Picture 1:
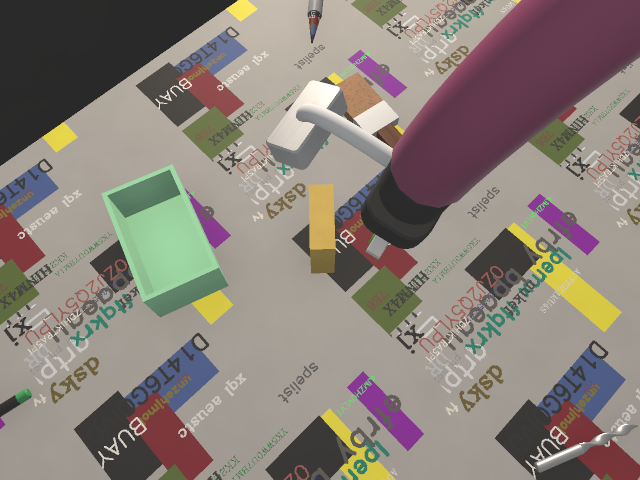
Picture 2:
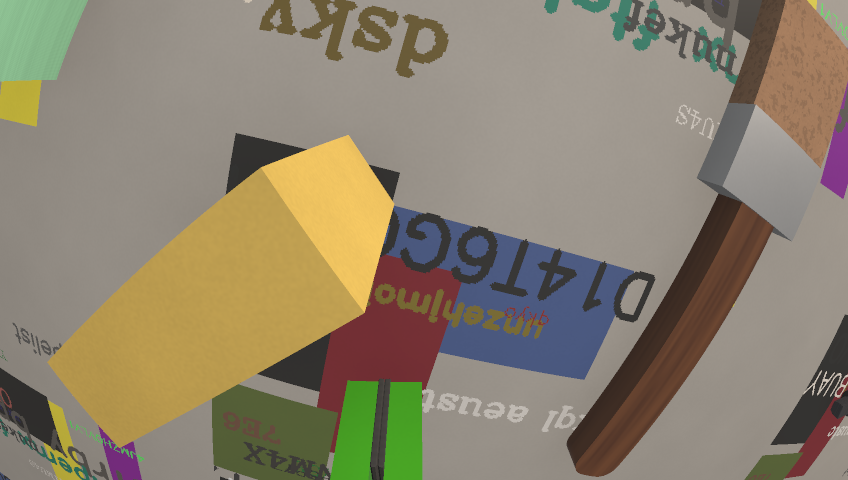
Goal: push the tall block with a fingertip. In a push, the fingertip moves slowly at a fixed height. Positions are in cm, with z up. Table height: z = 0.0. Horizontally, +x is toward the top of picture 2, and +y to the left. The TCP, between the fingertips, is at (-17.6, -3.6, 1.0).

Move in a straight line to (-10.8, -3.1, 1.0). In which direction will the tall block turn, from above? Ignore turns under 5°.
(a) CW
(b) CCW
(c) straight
b

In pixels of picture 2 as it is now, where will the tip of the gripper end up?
(353, 145)

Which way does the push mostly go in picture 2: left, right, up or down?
up

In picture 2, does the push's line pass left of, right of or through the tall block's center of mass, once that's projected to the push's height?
Right of it
